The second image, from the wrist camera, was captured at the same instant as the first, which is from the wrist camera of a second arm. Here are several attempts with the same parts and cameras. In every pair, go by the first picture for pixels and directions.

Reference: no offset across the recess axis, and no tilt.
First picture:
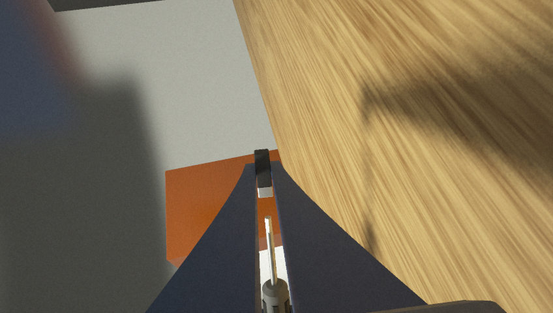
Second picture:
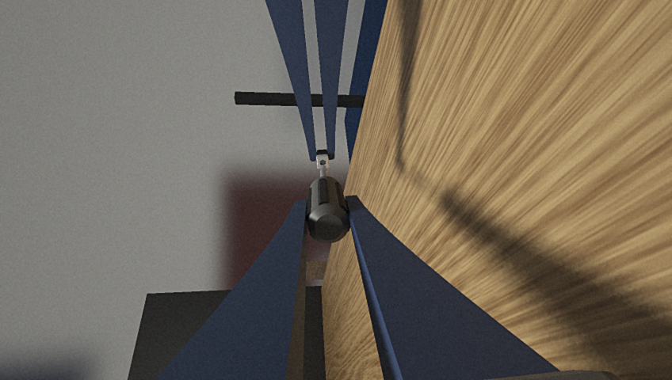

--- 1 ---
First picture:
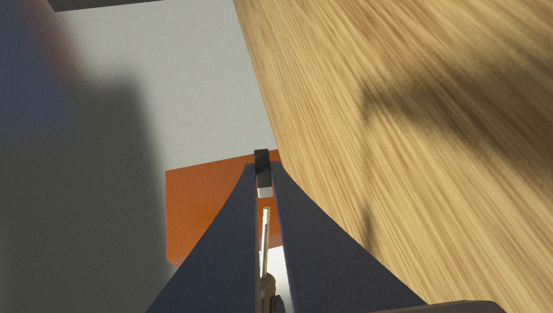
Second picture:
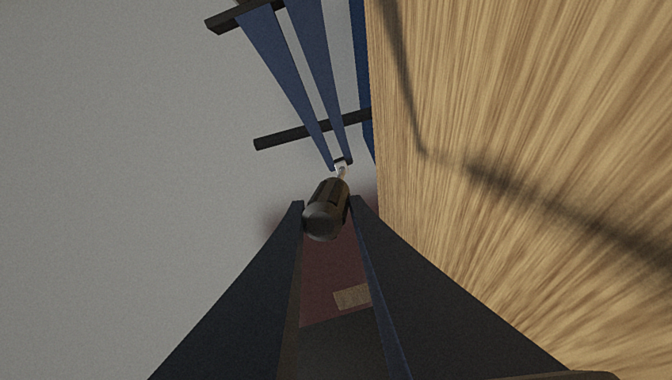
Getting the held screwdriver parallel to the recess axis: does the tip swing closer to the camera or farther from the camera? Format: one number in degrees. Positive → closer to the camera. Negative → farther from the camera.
1
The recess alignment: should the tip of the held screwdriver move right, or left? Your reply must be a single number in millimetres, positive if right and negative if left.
0.0
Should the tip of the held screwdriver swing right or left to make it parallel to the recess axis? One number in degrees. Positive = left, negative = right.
8
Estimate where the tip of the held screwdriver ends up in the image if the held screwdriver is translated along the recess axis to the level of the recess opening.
(265,194)

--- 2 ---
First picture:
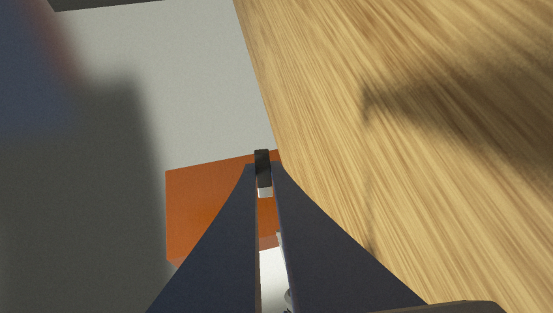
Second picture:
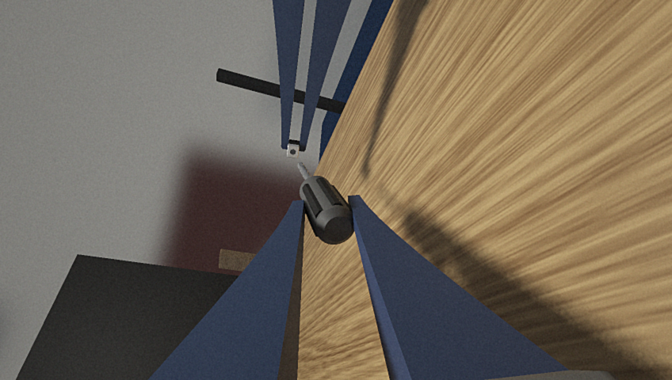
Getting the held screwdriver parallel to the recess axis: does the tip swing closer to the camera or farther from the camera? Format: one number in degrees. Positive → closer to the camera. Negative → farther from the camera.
0
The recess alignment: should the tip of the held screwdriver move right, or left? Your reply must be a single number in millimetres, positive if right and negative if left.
-6.0
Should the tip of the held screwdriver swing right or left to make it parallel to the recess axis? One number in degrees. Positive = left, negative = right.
-9
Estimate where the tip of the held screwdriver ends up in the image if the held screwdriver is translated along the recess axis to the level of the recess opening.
(275,191)

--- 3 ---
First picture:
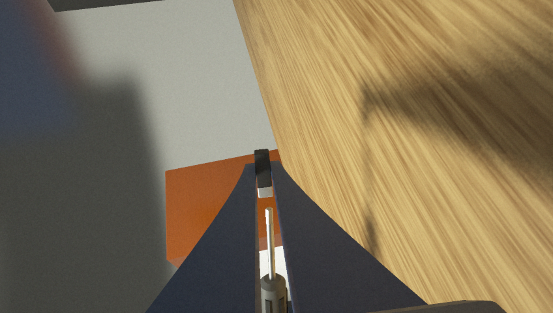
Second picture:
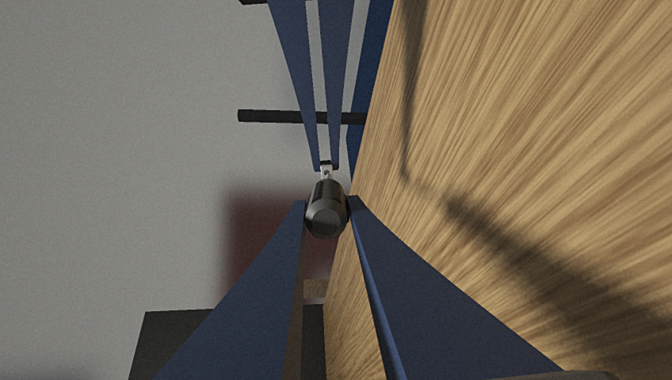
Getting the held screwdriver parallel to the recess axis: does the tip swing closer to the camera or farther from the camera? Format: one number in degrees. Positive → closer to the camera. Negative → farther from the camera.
2
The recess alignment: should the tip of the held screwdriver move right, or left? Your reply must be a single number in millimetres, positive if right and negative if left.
-1.2
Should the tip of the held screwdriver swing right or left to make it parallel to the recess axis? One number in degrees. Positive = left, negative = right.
3
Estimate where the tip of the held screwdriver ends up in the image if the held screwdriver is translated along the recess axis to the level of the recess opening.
(267,193)

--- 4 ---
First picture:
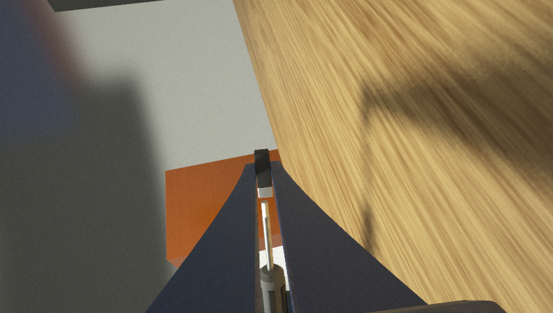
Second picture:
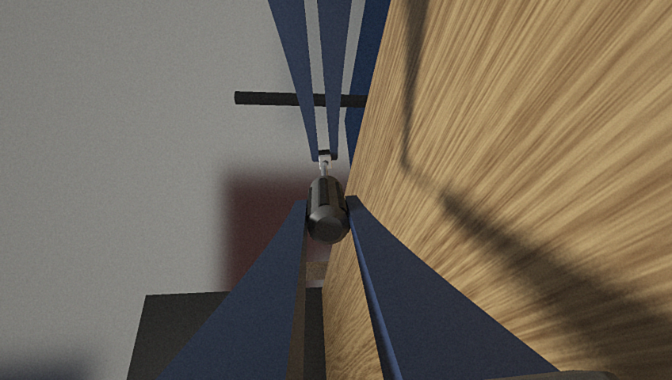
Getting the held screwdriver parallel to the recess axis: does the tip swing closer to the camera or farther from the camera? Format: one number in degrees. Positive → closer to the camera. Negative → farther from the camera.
-2
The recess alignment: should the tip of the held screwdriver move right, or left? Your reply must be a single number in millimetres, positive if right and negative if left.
1.1
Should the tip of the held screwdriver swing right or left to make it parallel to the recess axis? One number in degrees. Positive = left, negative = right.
1
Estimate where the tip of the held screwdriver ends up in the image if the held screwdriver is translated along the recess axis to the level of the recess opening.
(263,194)
